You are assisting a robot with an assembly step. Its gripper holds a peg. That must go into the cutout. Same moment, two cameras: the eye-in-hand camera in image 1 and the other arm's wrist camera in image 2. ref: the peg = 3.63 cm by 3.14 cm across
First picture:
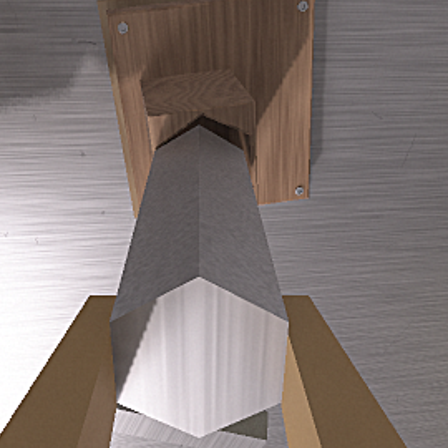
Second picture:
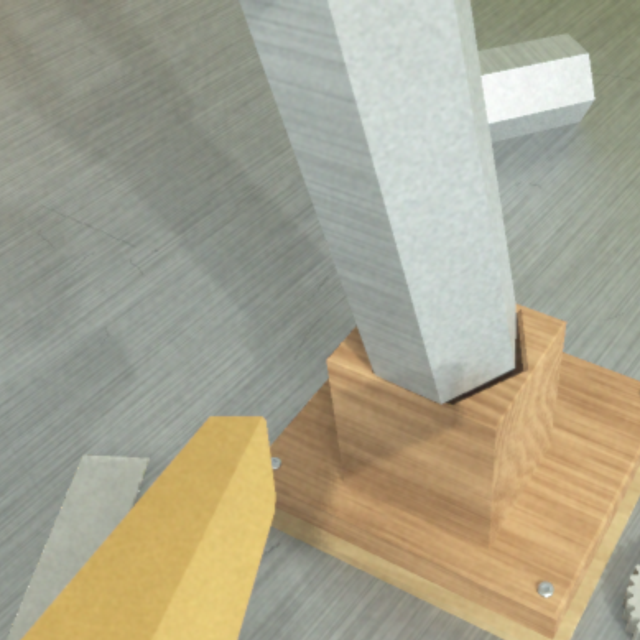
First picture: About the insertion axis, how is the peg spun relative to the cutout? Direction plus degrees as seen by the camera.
CW 5.4°
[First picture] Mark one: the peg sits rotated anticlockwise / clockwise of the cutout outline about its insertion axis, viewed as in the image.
clockwise
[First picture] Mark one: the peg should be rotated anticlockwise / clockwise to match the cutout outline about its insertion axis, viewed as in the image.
anticlockwise
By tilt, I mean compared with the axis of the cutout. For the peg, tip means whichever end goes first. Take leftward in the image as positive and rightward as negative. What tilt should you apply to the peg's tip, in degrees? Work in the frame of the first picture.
5.8°
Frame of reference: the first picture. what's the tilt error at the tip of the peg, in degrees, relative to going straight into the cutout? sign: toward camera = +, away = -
-8.1°
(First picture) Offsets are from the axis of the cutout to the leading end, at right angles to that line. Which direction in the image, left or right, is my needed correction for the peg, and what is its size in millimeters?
Right, 3.6 mm
